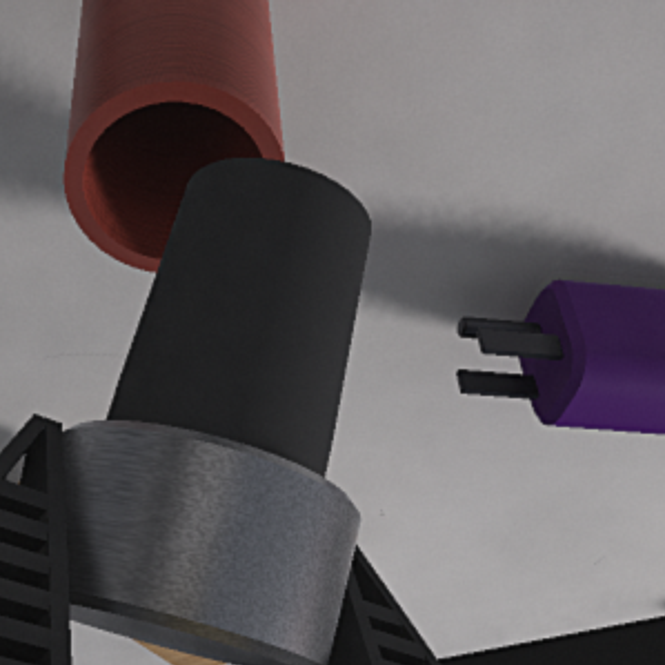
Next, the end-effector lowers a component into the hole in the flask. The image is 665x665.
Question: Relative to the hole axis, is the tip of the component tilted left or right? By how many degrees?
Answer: 16.5° right

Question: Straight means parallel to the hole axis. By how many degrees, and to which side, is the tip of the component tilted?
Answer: 16.5° to the right

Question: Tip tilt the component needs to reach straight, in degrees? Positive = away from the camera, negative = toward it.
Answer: +22.8°

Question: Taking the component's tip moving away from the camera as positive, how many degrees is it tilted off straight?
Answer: -22.8°

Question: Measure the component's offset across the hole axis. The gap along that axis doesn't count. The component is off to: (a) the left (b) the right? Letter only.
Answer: b

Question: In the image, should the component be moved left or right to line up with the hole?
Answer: Left

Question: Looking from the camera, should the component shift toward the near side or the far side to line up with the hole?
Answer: Far side

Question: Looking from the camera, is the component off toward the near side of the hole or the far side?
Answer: Near side

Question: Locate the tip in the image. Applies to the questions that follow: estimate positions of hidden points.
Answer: (277, 215)

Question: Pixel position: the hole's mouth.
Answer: (175, 187)

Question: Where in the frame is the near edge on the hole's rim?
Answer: (167, 101)

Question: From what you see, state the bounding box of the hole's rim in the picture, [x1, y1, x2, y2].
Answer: [83, 101, 267, 260]

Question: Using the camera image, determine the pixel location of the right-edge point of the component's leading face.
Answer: (370, 234)

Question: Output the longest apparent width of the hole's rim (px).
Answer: 183

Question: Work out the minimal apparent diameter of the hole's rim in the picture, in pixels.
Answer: 158

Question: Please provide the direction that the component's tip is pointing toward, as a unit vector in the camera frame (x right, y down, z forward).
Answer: [0.26, -0.95, 0.17]

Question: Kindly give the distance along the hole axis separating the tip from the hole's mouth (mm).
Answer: 17.0

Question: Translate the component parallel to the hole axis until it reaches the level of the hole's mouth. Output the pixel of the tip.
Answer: (268, 119)
